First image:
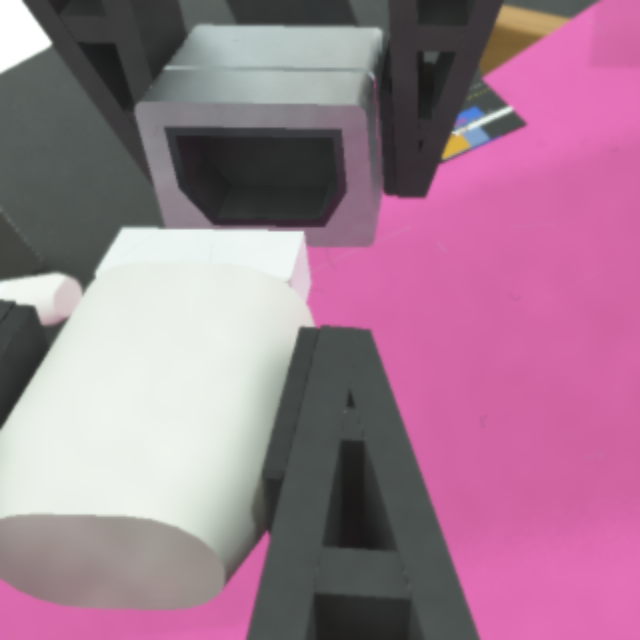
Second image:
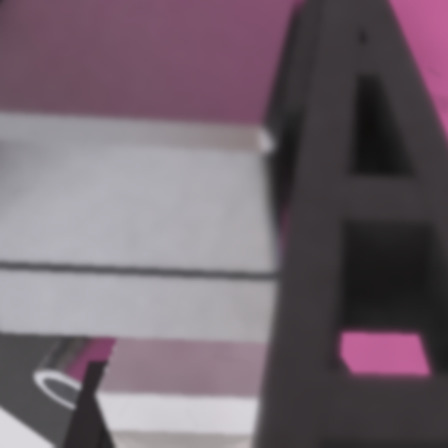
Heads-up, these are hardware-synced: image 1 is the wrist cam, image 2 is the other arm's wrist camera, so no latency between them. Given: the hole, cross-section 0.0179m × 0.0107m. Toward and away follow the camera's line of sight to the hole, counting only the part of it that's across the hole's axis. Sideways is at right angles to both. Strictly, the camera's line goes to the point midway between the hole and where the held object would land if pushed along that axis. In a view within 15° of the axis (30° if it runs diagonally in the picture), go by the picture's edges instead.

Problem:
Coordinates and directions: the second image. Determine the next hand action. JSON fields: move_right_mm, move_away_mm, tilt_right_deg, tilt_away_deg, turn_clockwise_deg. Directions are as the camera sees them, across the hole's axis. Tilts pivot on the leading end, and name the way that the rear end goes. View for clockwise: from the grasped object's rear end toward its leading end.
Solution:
{"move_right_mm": 0.0, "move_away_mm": 0.0, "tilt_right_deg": 0, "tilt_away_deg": 0, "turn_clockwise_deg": 0}
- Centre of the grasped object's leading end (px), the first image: (223, 272)
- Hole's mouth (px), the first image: (261, 179)
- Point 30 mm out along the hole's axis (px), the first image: (194, 344)
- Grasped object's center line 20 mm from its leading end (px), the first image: (165, 414)
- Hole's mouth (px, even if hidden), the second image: (170, 246)
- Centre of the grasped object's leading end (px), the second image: (192, 350)
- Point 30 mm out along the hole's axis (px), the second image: (202, 401)
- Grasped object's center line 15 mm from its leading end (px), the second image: (205, 416)
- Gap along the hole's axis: 18.8 mm
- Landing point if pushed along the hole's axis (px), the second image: (170, 245)
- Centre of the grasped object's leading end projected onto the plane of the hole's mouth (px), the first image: (261, 179)
